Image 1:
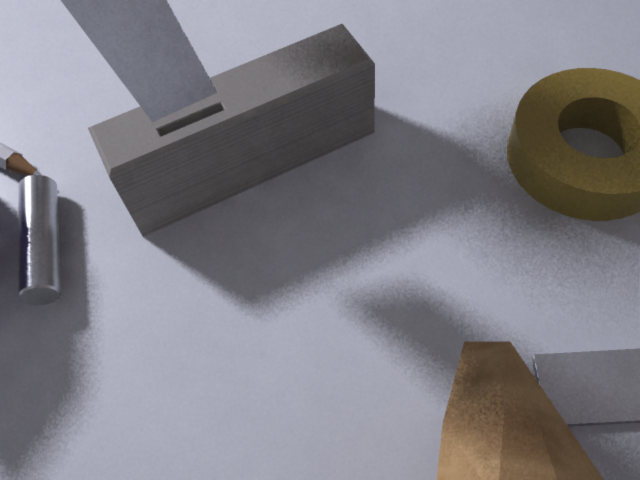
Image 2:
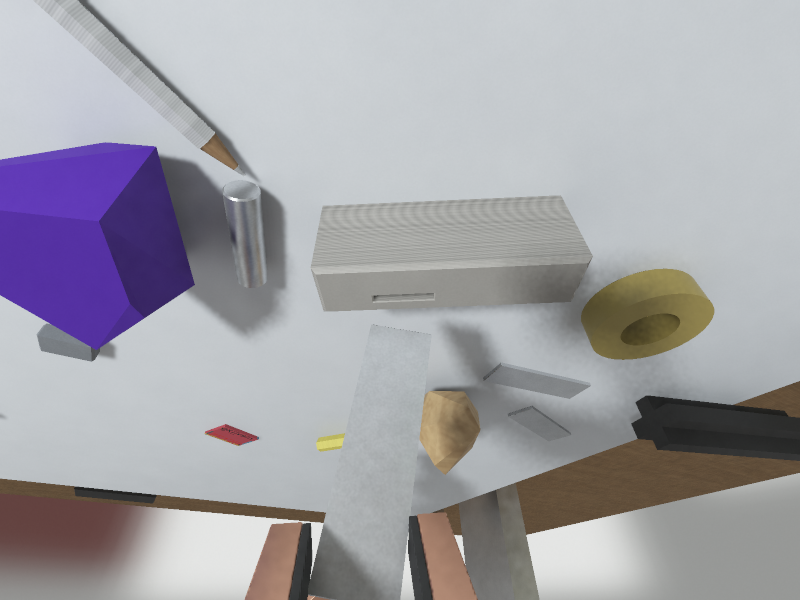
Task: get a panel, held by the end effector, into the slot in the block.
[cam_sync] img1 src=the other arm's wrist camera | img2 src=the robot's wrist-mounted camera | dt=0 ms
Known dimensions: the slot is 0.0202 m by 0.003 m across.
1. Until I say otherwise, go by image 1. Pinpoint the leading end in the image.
(183, 104)
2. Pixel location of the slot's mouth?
(191, 118)
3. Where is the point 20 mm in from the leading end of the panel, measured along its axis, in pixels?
(153, 57)
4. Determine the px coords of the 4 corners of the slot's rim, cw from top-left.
(157, 129), (220, 102), (224, 108), (160, 136)
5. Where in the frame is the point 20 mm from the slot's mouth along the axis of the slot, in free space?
(173, 68)
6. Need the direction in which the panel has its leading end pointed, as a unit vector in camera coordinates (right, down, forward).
[0.19, 0.40, 0.90]
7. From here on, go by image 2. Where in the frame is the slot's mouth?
(403, 297)
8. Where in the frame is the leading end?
(401, 330)
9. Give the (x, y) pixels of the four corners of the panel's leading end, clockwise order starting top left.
(371, 323), (431, 334), (430, 337), (371, 327)
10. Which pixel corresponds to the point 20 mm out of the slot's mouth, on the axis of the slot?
(405, 348)
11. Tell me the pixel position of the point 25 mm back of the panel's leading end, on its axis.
(387, 405)
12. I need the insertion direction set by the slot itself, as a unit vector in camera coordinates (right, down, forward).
[-0.02, -0.76, 0.65]
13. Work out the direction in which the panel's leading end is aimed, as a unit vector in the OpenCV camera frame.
[0.15, -0.78, 0.60]
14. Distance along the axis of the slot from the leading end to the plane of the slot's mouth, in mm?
10 mm
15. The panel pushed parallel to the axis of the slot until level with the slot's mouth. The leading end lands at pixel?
(400, 306)
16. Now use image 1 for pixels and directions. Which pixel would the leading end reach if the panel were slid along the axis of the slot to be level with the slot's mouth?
(192, 129)
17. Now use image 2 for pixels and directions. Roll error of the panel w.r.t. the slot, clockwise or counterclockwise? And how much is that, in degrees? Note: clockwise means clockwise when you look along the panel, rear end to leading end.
7 deg clockwise
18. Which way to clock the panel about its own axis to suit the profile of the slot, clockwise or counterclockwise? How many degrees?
7 deg counterclockwise
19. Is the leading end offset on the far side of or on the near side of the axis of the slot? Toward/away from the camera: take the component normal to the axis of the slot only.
Far side
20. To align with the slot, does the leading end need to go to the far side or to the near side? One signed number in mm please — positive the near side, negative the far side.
+4
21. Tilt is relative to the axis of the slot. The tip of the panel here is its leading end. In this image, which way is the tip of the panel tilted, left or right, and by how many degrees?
Right, 10 degrees
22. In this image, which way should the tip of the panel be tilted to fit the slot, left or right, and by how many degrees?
Left, 10 degrees
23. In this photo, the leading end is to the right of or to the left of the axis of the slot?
Left
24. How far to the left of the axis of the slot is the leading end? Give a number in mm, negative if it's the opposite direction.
+1
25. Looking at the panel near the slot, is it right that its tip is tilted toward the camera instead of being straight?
Yes
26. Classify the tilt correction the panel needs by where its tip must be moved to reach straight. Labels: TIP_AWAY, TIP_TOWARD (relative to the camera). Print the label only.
TIP_AWAY
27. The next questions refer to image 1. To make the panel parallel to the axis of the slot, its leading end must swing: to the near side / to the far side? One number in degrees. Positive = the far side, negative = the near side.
-4
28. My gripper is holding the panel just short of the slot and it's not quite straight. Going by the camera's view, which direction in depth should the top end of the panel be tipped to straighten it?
Away from the camera
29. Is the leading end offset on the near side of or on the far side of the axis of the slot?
Near side
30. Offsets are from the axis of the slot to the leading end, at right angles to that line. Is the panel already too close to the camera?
Yes
